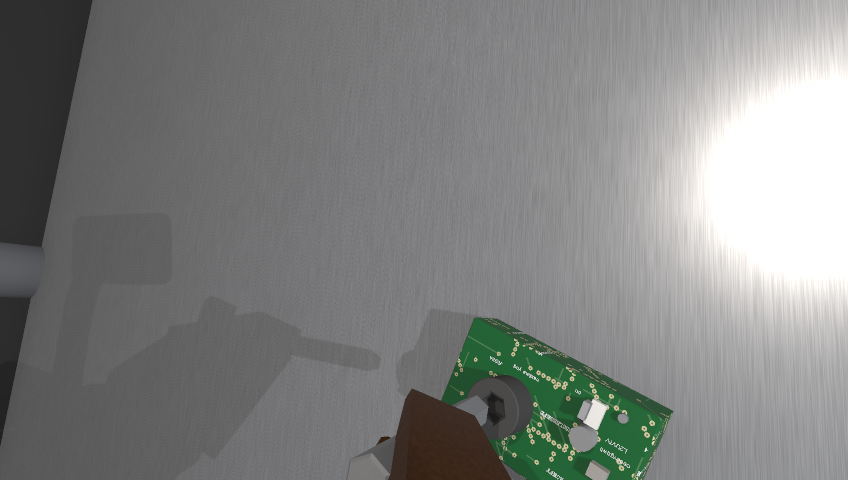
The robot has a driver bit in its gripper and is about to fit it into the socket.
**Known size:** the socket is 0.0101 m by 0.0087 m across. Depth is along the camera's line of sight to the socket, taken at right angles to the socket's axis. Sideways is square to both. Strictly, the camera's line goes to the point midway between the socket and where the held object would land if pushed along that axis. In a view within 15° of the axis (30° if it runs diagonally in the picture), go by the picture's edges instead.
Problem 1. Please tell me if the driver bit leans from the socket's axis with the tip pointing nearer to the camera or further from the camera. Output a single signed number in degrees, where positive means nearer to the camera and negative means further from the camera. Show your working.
Tip at (474, 410)
50 mm back along its center line: (411, 451)
If it were straight, that would be at (369, 438)
The difference has a component of 35.2 px nearer to the camera
At about 3.36 px/mm, that's 35.2 / 3.36 = 10.5 mm
Its rear end leans asin(10.5 / 50) = 12° that way, so its tip points further from the camera
Answer: -12
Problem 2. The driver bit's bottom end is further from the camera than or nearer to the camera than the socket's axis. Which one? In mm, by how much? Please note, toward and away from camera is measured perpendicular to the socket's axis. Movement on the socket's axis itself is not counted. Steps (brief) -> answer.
Tip at (474, 410), socket at (491, 408)
Gap along the axis ≈ 15.2 mm
Pushed straight in, it lands at (496, 404)
Its miss has a component of 6.2 px nearer to the camera
Scale that way ≈ 2.52 px/mm
Offset = 6.2 / 2.52 = 2.5 mm
Answer: nearer, 2.5 mm
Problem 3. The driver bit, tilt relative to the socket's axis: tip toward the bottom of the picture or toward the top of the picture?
up
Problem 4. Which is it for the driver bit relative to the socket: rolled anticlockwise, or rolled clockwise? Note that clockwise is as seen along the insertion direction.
clockwise
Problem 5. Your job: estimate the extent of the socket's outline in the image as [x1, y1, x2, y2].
[479, 394, 502, 422]
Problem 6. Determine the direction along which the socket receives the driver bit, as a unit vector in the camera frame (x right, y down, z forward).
[0.58, 0.17, 0.80]
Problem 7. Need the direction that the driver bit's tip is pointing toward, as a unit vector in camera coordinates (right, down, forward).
[0.38, 0.16, 0.91]
